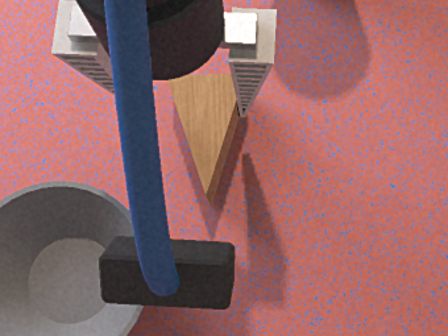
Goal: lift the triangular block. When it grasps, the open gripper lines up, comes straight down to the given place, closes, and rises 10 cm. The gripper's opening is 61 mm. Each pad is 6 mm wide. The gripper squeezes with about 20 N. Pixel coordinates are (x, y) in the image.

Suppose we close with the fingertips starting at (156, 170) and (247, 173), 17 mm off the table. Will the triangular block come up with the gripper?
Yes.
